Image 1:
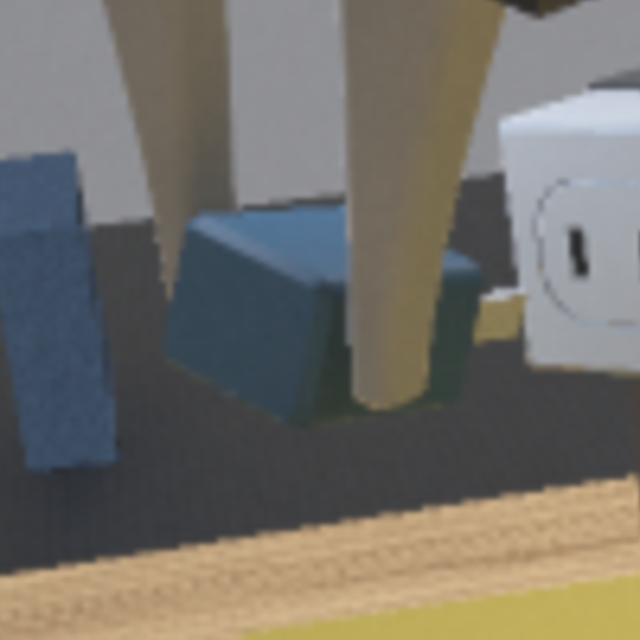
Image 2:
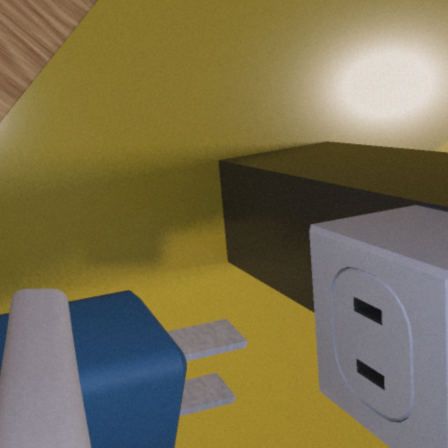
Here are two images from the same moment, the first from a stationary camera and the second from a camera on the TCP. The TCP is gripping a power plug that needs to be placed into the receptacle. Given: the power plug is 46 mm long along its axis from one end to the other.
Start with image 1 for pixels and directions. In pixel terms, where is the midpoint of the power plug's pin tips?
(487, 296)

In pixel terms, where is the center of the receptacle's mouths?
(613, 254)

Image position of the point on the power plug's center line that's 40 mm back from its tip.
(272, 319)

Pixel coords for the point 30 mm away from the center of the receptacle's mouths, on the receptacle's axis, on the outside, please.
(484, 305)

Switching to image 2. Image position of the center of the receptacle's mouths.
(368, 342)

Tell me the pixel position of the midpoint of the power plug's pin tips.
(232, 360)

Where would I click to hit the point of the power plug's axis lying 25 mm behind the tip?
(103, 390)

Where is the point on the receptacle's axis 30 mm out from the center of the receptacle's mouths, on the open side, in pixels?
(213, 374)

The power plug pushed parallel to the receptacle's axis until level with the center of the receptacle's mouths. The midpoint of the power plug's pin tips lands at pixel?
(369, 332)

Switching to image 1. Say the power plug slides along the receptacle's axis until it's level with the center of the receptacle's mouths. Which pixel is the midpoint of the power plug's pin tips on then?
(601, 252)

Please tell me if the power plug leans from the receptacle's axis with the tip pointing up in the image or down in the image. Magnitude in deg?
Down, 10 degrees

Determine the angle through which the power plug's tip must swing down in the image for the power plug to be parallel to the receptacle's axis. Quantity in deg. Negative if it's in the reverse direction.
-10

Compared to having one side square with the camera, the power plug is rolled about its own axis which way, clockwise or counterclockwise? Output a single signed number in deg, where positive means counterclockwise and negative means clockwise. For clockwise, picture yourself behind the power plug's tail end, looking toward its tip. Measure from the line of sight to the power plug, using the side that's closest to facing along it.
-25

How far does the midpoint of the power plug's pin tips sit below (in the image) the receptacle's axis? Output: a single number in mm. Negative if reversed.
-1.0

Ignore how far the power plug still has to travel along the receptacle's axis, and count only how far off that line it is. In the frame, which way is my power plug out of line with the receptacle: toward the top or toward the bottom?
top

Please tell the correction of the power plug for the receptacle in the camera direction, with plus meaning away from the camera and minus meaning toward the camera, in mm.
-2.0 mm

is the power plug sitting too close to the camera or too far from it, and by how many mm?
too far from the camera, 2.0 mm

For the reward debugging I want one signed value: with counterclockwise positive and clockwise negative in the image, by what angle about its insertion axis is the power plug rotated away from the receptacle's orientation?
-18°

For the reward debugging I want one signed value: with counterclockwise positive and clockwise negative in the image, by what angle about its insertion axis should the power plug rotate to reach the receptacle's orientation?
18°

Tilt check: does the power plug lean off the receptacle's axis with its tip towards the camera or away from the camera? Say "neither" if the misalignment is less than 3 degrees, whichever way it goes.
neither
